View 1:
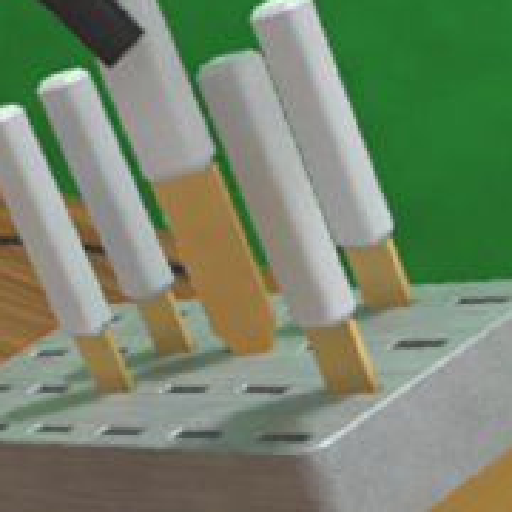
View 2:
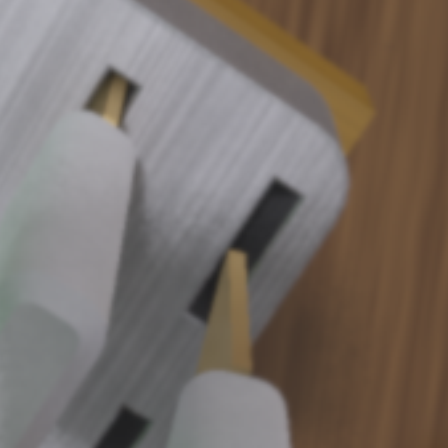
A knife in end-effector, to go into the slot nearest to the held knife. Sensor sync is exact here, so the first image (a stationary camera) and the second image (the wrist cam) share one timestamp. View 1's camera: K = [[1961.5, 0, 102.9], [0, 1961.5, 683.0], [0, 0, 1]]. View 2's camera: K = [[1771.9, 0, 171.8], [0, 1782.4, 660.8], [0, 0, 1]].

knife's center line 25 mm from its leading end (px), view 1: [217, 258]
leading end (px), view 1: [255, 353]
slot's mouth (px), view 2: [242, 256]
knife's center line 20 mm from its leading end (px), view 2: [216, 363]
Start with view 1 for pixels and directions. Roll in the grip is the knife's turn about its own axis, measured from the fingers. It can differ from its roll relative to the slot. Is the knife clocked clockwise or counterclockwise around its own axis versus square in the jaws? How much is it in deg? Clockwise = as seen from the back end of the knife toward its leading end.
19 degrees clockwise
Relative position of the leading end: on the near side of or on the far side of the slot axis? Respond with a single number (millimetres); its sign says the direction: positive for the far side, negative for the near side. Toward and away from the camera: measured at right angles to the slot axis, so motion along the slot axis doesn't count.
3
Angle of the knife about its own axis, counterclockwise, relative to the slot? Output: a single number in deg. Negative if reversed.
19
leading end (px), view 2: [216, 307]
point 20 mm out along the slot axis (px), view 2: [245, 303]
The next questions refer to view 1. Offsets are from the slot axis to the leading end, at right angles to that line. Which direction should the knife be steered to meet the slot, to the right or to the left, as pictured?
It should be steered to the left.
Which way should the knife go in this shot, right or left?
It should go left.
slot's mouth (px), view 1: [284, 436]
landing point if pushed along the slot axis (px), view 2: [216, 257]
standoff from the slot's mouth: 21 mm
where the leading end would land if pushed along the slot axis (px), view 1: [286, 430]
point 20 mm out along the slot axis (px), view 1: [254, 362]
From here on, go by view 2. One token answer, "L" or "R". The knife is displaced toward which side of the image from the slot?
L
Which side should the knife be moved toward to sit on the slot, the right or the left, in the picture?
right
